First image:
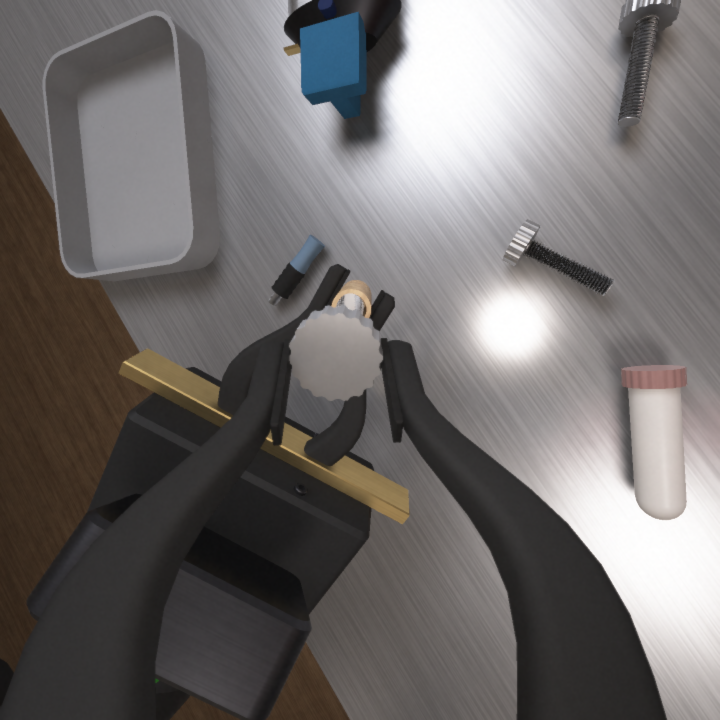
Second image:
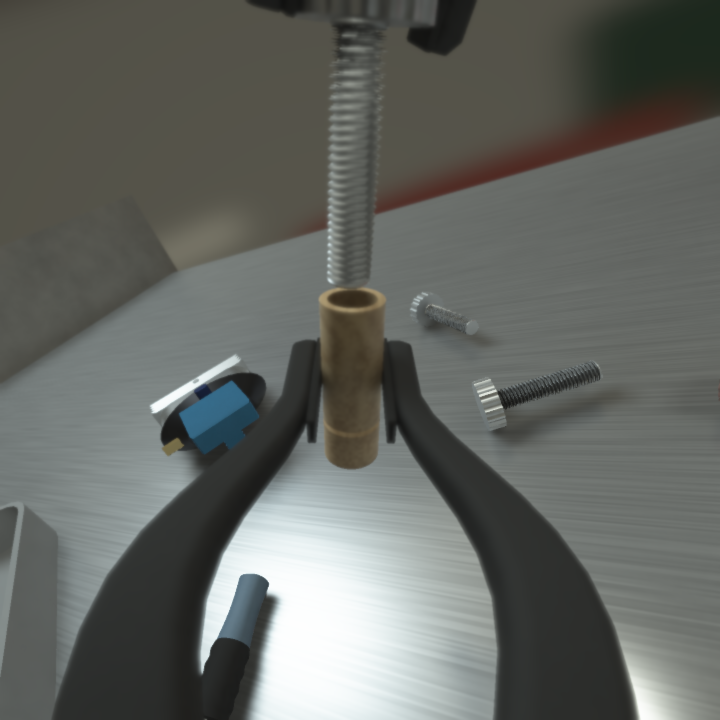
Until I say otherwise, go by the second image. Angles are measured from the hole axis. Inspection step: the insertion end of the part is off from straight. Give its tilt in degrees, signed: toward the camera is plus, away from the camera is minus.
-6°
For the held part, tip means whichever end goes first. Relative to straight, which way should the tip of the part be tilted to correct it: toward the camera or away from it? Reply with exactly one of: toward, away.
toward
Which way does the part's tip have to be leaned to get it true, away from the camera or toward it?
Toward
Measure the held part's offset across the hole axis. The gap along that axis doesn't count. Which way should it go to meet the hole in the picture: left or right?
Right
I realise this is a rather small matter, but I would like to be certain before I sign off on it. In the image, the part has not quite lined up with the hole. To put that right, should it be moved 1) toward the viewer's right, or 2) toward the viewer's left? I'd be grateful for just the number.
1
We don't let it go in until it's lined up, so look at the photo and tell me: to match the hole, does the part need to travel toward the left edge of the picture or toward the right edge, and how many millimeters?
Toward the right edge, 0.7 mm
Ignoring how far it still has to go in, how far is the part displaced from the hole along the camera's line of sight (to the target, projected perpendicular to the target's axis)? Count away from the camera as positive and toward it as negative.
+1.2 mm
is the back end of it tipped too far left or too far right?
right
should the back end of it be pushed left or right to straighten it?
left
